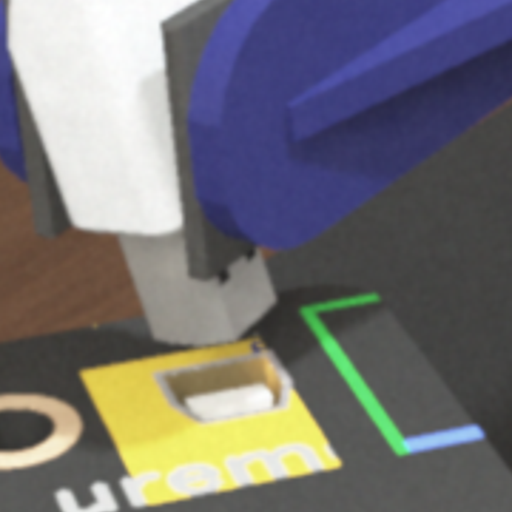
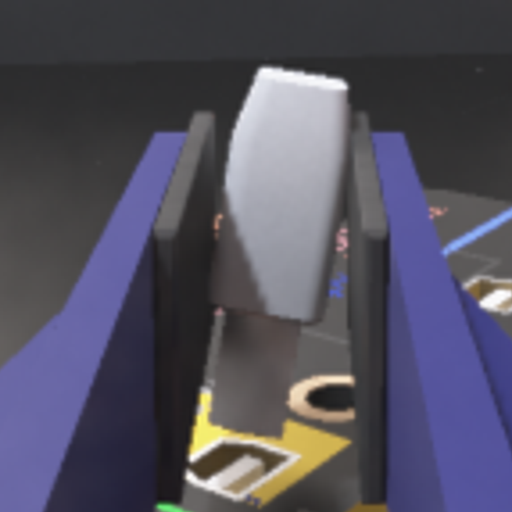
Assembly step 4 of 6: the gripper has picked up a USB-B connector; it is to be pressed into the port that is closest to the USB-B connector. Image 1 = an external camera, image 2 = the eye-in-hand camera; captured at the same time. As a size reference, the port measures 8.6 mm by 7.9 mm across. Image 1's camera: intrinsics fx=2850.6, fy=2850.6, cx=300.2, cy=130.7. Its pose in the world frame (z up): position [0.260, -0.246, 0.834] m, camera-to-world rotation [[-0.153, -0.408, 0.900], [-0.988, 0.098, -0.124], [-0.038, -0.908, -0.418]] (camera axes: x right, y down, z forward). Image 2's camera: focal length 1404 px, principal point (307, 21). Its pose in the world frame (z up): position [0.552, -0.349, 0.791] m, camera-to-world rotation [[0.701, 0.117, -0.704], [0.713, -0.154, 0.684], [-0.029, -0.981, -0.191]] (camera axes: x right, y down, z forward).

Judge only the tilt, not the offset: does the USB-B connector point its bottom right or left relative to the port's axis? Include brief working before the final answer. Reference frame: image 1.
Bottom at (221, 319)
20 mm back along its center line: (144, 95)
If it were straight, that would be at (207, 85)
The difference has a component of 63.8 px left
At about 13.24 px/mm, that's 63.8 / 13.24 = 4.8 mm
Its back end leans asin(4.8 / 20) = 14° that way, so its bottom points right
Final answer: Right
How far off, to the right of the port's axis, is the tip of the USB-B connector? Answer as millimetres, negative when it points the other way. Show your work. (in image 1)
Bottom at (221, 319), port at (228, 389)
Gap along the axis ≈ 5.3 mm
Pushed straight in, it lands at (224, 377)
Its miss has a component of 3.3 px left
Scale that way ≈ 12.67 px/mm
Offset = 3.3 / 12.67 = 0.3 mm
Final answer: -0.3
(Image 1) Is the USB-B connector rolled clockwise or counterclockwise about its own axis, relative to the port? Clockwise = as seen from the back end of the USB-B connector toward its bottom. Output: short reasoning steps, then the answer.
Across its bottom, its midline runs from (191, 346) to (250, 292)
Matched to the port, that would run from (173, 338) to (267, 299)
So it's rolled about 37° counterclockwise
Final answer: Counterclockwise
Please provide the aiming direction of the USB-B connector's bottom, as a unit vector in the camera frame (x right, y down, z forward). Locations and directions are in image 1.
[0.28, 0.87, 0.41]
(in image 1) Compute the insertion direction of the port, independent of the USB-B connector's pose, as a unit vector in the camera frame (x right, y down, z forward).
[0.04, 0.91, 0.42]
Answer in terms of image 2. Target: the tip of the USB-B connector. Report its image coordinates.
(245, 421)
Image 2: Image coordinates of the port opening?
(234, 464)
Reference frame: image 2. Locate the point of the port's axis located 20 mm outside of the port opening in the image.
(225, 272)
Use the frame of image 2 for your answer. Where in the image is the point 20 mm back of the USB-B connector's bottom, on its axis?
(279, 218)
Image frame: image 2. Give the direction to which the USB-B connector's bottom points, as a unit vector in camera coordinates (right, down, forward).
[-0.16, 0.99, 0.04]
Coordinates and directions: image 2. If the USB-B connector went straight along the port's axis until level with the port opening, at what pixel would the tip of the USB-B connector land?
(247, 471)
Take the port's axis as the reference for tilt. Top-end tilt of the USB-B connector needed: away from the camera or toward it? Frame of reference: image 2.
The top end needs tilting 8° toward the camera.
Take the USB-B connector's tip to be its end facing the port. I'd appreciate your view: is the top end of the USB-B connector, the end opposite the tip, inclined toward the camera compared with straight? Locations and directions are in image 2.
No
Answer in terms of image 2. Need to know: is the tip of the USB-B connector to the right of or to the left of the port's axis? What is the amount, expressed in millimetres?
Right, 1.3 mm
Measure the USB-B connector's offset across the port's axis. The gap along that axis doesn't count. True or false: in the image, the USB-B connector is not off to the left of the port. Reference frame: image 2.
True
